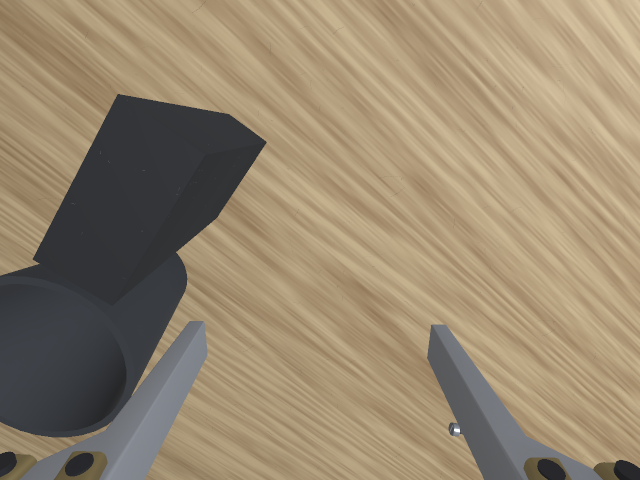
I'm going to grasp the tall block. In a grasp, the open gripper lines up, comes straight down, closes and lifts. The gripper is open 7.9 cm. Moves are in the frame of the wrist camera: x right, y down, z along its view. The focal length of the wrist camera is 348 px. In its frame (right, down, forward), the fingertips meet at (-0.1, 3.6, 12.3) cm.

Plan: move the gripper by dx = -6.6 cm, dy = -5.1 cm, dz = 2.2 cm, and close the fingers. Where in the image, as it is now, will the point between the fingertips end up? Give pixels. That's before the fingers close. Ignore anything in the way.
(160, 203)

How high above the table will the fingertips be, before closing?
8.2 cm

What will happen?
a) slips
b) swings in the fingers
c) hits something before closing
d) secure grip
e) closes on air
d

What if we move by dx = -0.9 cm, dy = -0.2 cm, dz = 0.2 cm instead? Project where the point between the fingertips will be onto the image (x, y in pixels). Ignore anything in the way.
(292, 332)

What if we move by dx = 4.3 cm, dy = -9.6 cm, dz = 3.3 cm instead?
(414, 106)

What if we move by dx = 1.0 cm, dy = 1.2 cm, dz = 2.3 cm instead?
(342, 353)

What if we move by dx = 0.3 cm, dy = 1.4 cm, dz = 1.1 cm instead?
(326, 370)
